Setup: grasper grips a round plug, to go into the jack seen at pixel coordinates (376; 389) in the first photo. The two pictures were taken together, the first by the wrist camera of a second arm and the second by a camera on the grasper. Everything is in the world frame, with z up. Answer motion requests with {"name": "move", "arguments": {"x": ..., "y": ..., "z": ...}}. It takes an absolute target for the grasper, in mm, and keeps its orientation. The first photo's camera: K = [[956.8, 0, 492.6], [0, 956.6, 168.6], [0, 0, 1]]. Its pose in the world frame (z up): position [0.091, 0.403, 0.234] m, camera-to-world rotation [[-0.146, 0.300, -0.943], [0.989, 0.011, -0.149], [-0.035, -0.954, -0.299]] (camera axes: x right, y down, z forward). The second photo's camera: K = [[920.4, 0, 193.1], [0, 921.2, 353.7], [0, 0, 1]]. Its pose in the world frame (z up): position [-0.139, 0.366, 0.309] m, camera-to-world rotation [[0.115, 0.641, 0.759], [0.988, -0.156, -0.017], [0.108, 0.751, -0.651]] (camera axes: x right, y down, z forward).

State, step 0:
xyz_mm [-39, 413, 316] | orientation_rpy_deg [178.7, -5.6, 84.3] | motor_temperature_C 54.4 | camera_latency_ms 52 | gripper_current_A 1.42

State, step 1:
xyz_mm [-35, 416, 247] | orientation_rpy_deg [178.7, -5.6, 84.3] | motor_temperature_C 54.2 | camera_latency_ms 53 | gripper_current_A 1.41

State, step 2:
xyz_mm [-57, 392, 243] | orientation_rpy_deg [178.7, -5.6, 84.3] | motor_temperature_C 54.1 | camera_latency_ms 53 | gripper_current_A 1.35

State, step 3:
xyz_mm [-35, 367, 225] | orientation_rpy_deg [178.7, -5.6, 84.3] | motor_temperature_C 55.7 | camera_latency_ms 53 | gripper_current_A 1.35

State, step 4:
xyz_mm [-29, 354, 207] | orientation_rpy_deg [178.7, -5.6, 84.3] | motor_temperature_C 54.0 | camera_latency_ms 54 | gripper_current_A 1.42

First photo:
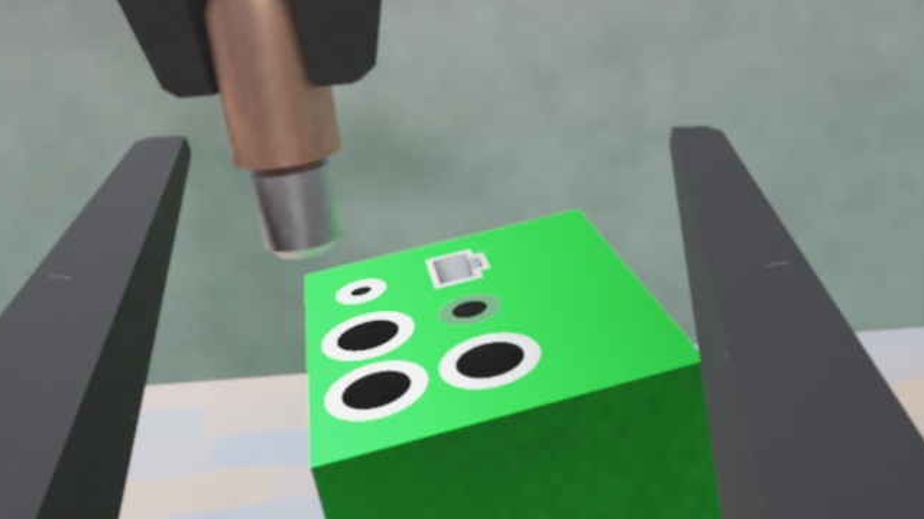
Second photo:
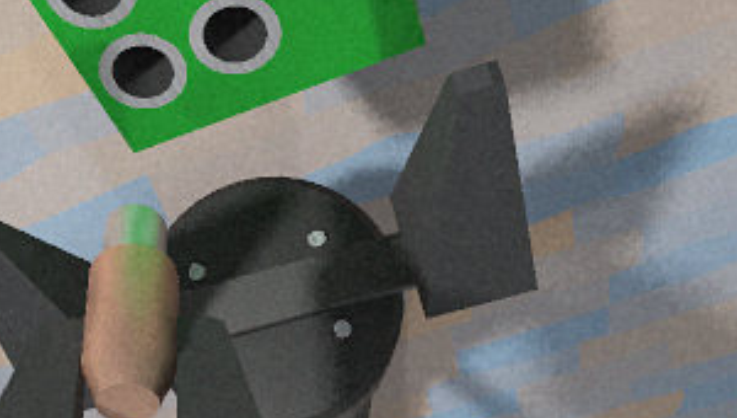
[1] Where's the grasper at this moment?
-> [-29, 354, 207]
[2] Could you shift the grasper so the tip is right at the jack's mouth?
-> {"name": "move", "arguments": {"x": -40, "y": 359, "z": 178}}
